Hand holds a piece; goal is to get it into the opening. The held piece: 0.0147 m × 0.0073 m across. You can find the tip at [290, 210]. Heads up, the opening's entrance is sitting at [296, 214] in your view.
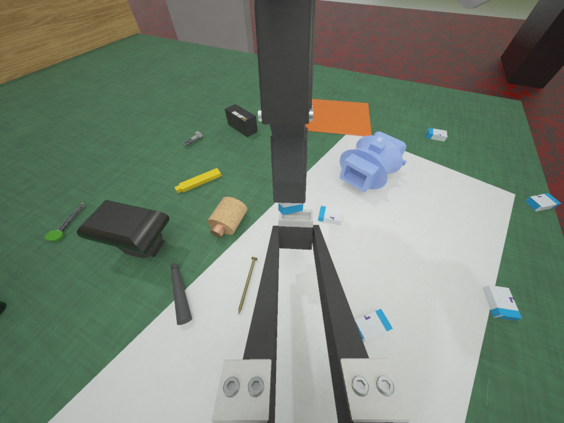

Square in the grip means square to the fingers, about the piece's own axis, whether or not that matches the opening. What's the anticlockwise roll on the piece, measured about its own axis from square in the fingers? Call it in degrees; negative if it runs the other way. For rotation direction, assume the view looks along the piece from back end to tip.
31
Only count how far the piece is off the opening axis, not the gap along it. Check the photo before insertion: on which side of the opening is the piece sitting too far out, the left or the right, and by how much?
The left, 3.9 mm
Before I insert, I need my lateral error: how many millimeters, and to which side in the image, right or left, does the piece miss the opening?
3.9 mm, left
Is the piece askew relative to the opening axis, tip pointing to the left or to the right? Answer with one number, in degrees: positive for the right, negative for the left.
-3
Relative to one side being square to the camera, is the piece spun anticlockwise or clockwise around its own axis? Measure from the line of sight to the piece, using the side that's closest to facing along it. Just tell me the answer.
Anticlockwise
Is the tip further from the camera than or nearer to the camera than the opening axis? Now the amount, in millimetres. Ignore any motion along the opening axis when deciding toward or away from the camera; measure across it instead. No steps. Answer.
1.8 mm nearer
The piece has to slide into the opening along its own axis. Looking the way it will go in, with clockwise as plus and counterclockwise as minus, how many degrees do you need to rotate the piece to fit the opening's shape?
+31°
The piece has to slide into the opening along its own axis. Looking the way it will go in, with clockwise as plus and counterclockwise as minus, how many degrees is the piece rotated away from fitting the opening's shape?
-31°
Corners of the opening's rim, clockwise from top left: [283, 210], [310, 211], [310, 219], [281, 218]
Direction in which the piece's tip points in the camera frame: [-0.04, 0.88, 0.48]
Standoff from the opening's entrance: 3.9 mm
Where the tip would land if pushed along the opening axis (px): [290, 215]
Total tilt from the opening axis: 3°
